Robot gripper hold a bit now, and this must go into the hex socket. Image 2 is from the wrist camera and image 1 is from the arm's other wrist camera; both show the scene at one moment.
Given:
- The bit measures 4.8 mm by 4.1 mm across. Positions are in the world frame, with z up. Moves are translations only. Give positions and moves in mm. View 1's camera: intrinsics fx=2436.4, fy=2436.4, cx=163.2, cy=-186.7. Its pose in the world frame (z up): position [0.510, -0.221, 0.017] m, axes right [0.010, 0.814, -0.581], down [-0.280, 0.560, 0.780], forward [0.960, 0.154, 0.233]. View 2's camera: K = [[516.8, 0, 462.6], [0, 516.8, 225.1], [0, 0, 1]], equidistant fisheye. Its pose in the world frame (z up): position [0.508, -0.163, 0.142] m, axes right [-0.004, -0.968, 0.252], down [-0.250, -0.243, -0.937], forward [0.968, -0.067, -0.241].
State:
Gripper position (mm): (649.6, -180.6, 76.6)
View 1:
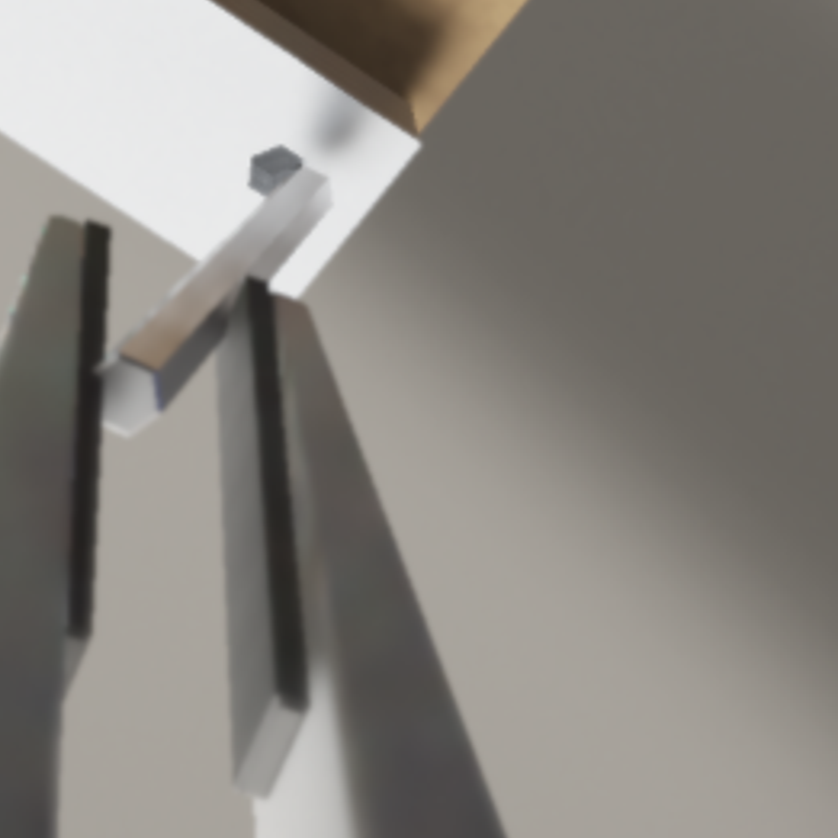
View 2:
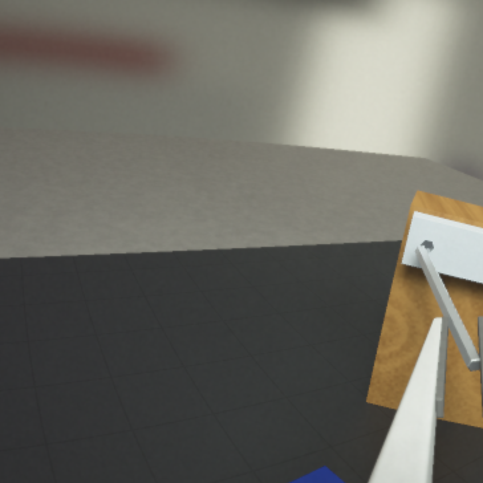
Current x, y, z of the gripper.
(649.6, -180.6, 76.6)
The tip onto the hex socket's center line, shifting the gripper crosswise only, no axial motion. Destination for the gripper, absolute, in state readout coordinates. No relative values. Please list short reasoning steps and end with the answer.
Now at (649.6, -180.6, 76.6)
Move by (0.0, -2.1, 1.2)
x: 649.6 + 0.0 = 649.6
y: -180.6 - 2.1 = -182.7
z: 76.6 + 1.2 = 77.8
Answer: (649.6, -182.7, 77.8)
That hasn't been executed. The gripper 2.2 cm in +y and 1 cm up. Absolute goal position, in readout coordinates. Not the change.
(649.6, -158.6, 86.6)
